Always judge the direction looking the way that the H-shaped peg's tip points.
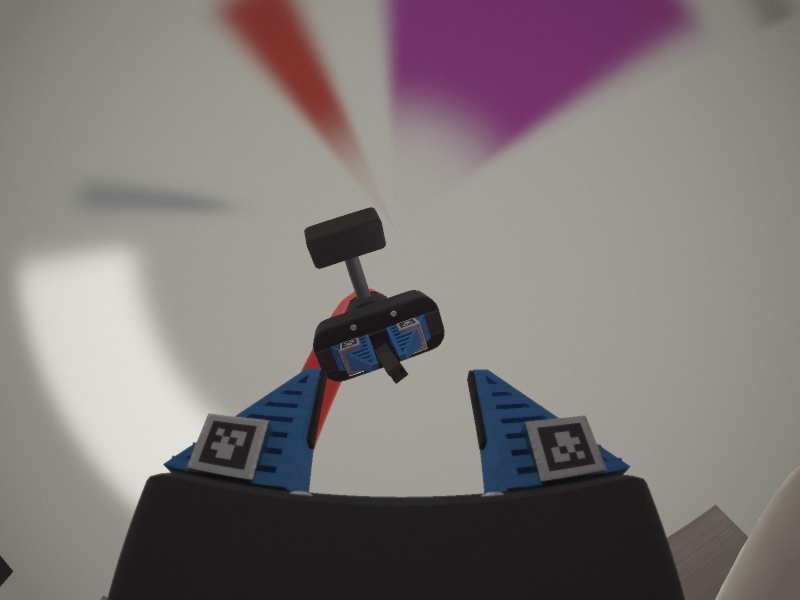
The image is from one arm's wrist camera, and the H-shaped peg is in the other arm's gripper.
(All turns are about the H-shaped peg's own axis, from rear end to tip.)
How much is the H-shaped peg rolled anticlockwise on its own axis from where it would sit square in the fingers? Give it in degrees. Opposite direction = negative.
-18.2
